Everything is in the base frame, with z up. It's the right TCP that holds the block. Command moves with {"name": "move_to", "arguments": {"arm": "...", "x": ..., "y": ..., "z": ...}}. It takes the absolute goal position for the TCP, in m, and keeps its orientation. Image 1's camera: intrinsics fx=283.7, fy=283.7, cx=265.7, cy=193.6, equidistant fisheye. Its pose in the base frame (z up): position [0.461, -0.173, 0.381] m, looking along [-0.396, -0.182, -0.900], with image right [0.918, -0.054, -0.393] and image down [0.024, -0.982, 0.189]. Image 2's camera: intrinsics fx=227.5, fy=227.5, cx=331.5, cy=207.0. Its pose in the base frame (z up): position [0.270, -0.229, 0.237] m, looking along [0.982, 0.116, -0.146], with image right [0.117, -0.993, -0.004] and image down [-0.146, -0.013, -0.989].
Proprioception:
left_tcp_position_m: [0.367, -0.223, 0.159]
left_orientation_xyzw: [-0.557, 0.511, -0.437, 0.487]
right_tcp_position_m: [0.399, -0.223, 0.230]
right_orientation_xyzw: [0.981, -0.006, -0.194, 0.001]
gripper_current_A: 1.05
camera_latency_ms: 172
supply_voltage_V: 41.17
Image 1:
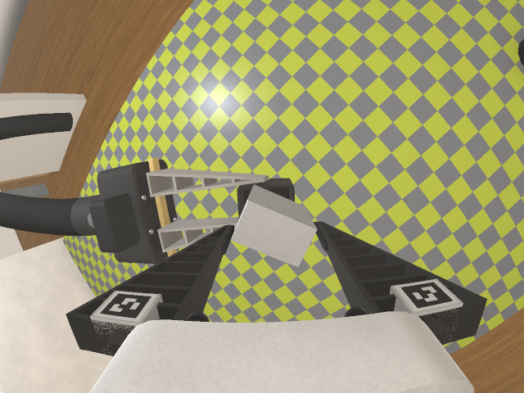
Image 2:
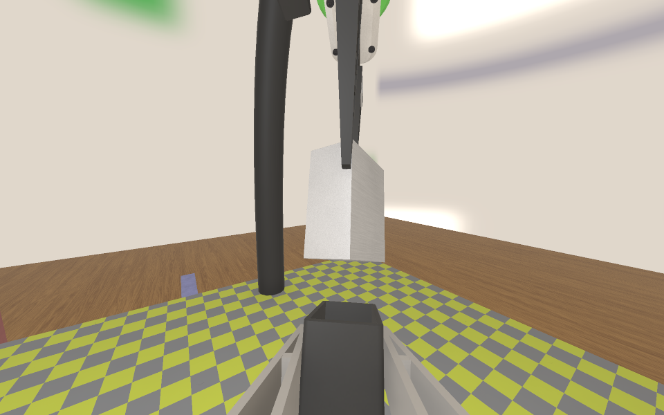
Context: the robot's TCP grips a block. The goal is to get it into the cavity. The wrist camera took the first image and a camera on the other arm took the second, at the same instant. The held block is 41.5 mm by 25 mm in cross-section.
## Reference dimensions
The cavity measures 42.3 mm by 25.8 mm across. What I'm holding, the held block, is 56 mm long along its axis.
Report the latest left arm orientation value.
[-0.557, 0.511, -0.437, 0.487]

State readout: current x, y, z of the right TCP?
[0.399, -0.223, 0.230]
